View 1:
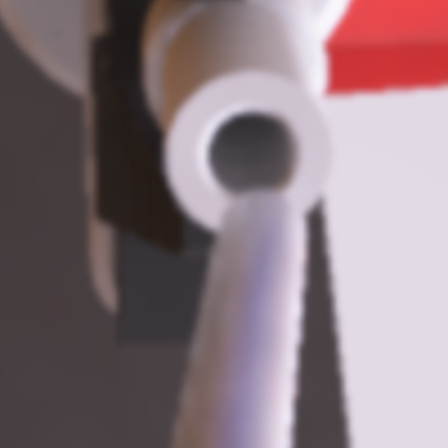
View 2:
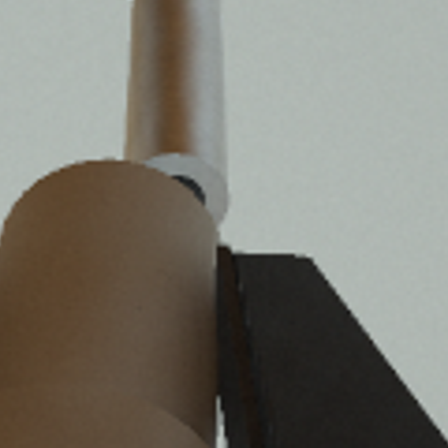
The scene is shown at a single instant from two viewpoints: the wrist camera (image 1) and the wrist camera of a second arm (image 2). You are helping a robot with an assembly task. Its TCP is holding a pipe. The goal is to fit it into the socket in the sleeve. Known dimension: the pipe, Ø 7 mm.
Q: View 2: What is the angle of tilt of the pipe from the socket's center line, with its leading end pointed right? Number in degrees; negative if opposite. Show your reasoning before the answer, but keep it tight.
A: Leading end at (175,200)
20 mm back along its center line: (176,55)
If it were straight, that would be at (187,79)
The difference has a component of 13.6 px left
At about 13.57 px/mm, that's 13.6 / 13.57 = 1.0 mm
Its rear end leans asin(1.0 / 20) = 3° that way, so its leading end points right
So: 3
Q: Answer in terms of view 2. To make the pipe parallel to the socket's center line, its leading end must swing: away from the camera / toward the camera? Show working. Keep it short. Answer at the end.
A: Leading end at (175,200)
20 mm back along its center line: (176,55)
If it were straight, that would be at (187,79)
The difference has a component of 23.2 px toward the camera
At about 12.62 px/mm, that's 23.2 / 12.62 = 1.8 mm
Its rear end leans asin(1.8 / 20) = 5° that way, so its leading end points away from the camera
So: toward
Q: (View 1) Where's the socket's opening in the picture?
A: (249,155)
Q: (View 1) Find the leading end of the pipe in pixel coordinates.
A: (261,233)
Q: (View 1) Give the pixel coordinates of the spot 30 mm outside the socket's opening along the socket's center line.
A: (271,275)
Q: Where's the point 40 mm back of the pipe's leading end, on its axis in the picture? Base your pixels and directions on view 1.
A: (236,404)
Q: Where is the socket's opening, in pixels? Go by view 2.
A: (110,262)
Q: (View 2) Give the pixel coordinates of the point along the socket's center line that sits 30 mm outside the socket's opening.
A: (140,70)
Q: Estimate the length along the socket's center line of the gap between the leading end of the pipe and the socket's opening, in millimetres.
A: 9.7 mm
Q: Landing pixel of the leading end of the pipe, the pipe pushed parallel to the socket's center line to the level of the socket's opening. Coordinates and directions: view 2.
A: (168,272)
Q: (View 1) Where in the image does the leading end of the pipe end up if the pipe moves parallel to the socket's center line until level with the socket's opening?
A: (255,197)
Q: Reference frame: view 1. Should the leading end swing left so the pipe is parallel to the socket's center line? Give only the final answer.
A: yes
